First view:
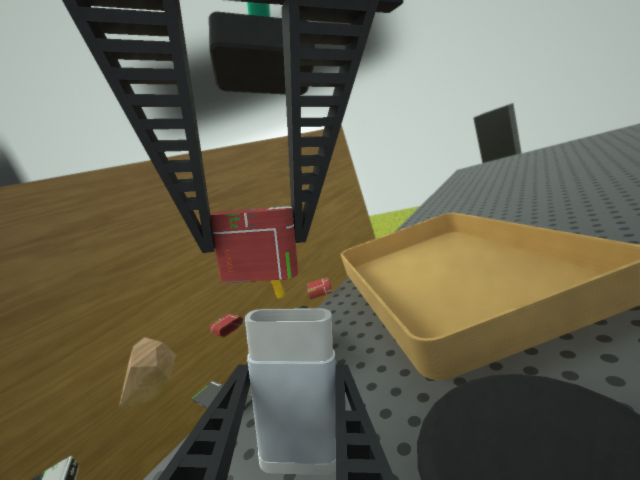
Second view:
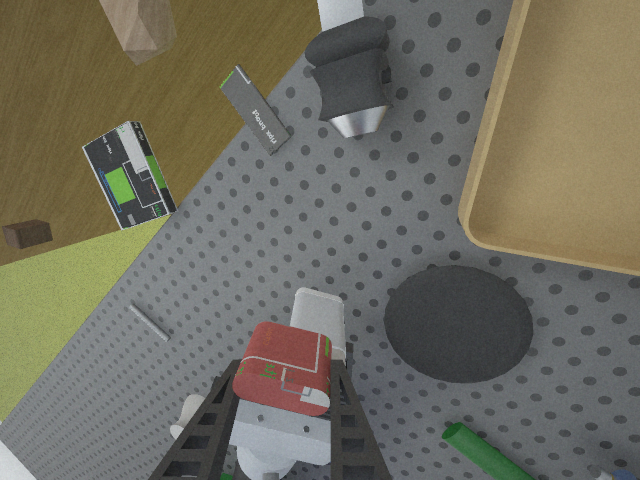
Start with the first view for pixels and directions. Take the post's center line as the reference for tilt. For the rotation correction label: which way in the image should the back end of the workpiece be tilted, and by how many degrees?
Right, 1.6°

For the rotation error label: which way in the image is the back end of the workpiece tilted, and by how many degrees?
Left, 1.6°

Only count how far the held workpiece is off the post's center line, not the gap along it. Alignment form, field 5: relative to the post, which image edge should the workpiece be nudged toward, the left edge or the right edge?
Right edge

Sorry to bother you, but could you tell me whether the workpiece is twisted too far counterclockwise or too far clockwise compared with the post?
Counterclockwise

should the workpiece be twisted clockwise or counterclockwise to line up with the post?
clockwise

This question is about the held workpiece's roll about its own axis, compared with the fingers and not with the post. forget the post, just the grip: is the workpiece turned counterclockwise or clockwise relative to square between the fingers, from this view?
clockwise

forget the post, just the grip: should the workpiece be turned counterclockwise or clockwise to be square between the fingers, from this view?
counterclockwise

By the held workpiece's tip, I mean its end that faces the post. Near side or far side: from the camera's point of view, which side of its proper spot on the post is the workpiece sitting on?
Far side
